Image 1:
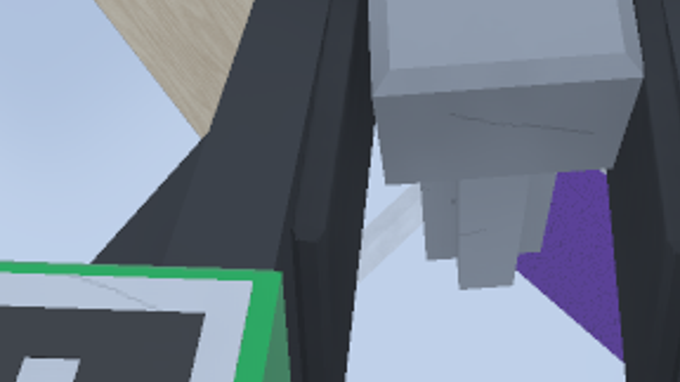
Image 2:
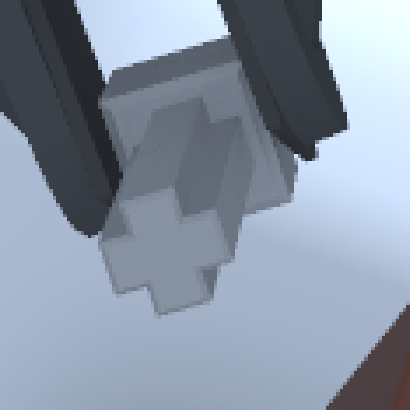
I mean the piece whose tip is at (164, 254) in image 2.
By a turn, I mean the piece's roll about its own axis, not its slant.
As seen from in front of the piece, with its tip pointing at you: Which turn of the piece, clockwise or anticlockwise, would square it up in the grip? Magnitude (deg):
6 degrees anticlockwise
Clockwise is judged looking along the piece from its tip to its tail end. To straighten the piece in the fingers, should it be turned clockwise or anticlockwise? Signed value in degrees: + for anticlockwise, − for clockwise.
6
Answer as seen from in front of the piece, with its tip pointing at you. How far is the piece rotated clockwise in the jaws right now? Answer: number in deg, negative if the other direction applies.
6
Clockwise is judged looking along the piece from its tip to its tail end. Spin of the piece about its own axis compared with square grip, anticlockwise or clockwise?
clockwise
